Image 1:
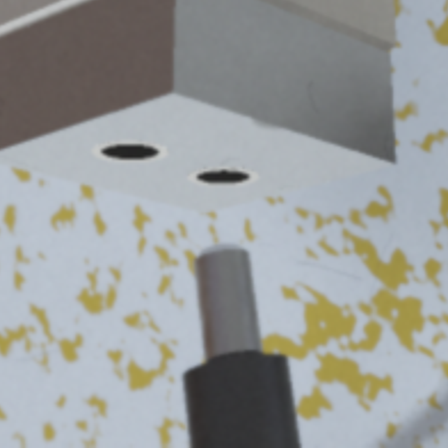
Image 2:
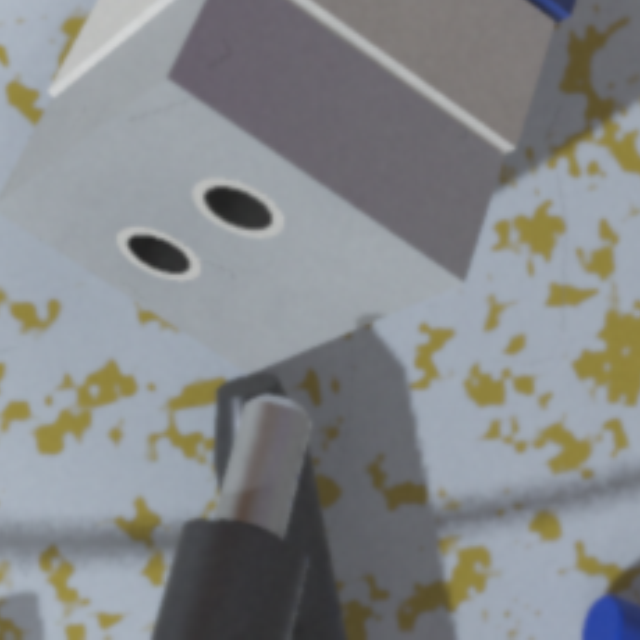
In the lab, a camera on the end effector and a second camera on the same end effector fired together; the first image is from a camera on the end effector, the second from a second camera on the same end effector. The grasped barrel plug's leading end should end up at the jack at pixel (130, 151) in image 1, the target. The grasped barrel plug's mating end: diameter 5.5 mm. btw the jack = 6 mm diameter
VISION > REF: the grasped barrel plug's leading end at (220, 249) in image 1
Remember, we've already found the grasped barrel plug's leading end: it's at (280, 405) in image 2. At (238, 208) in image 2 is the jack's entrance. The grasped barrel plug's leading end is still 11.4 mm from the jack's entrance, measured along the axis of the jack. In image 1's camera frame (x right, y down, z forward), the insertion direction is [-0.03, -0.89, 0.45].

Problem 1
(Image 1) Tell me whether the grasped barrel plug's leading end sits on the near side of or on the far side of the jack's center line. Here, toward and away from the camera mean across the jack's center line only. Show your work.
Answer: Image 1: leading end at (220, 249), jack at (130, 151)
Image 2: leading end at (280, 405), jack at (238, 208)
Let g be the gap along the axis, d the offset away from image 1's camera, and s the offset to the right in image 1
s ≈ 9.1 mm
In image 1 it looks 9.1 mm out along the axis: 0.96 g + 0.28 d - 0.01 s = 9.1
In image 2 it looks 9.2 mm across the axis (right is positive): -0.92 d + 0.39 s = 9.2
Solving: g = 11.4 mm, d = -6.1 mm
Final answer: Near side
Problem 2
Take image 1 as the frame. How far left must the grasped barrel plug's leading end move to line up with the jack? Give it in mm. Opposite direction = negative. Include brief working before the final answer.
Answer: Leading end at (220, 249), jack at (130, 151)
Gap along the axis ≈ 11.4 mm
Pushed straight in, it lands at (221, 134)
Its miss has a component of 90.8 px right
Scale that way ≈ 9.94 px/mm
Offset = 90.8 / 9.94 = 9.1 mm
Final answer: 9.1
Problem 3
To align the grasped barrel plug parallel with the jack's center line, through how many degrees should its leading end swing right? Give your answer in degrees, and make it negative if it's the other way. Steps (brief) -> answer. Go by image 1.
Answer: Leading end at (220, 249)
10 mm back along its center line: (233, 356)
If it were straight, that would be at (219, 358)
The difference has a component of 14.4 px right
At about 10.85 px/mm, that's 14.4 / 10.85 = 1.3 mm
Its rear end leans asin(1.3 / 10) = 7° that way, so its leading end points left
Final answer: 7
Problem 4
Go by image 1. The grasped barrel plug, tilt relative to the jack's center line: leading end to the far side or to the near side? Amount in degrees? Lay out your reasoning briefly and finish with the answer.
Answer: Leading end at (220, 249)
10 mm back along its center line: (233, 356)
If it were straight, that would be at (219, 358)
The difference has a component of 1.1 px to the near side
At about 1.73 px/mm, that's 1.1 / 1.73 = 0.6 mm
Its rear end leans asin(0.6 / 10) = 3° that way, so its leading end points to the far side
Final answer: Far side, 3 degrees
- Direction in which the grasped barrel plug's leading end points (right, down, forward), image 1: [-0.17, -0.85, 0.49]
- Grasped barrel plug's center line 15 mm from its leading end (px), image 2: (231, 596)
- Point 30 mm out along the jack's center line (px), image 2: (89, 553)
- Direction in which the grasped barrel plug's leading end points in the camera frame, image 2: [0.25, -0.81, 0.53]
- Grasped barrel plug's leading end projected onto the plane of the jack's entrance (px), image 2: (325, 285)
